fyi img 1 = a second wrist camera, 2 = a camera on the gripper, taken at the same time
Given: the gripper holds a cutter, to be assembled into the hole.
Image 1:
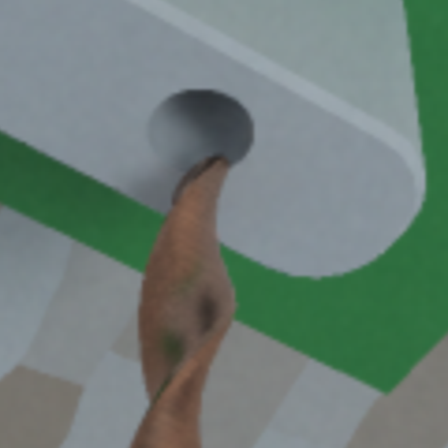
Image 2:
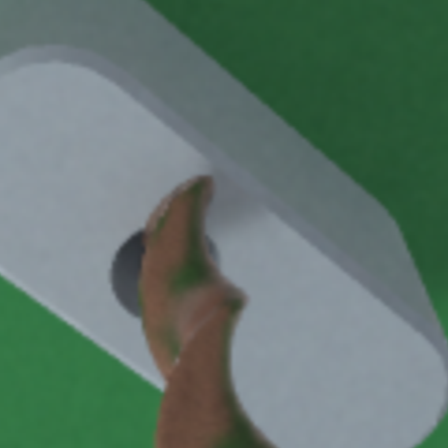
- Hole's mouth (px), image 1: x=200, y=132
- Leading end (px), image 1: x=200, y=184
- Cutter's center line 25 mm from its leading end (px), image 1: x=178, y=394
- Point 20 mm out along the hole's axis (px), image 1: x=186, y=290
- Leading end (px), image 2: x=178, y=212
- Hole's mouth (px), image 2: x=167, y=274
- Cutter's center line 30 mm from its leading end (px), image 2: x=207, y=387
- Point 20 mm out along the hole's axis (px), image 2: x=180, y=386
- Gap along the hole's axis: 0.2 mm
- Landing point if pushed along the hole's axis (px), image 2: x=178, y=211
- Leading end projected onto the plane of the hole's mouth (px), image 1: x=200, y=183

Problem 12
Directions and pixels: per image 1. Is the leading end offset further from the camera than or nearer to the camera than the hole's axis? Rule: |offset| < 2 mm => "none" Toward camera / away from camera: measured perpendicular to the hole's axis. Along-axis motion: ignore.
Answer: Further

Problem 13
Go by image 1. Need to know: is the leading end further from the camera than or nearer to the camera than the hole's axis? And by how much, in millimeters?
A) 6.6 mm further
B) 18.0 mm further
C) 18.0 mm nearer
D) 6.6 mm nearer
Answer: A

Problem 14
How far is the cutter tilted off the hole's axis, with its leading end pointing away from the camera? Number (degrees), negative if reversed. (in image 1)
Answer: 0

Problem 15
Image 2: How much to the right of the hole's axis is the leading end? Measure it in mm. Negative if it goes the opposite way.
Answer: 1.9

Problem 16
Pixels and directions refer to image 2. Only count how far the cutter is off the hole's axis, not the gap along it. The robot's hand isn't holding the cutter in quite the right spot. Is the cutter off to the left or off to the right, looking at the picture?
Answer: It's off to the right.
